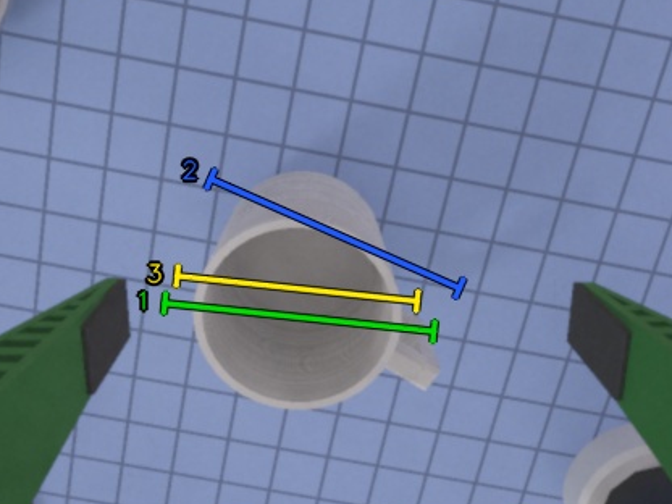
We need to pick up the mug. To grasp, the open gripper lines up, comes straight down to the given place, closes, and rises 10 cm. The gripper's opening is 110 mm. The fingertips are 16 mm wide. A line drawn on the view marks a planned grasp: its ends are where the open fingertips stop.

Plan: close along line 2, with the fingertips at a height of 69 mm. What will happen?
It slips out as the fingers close.
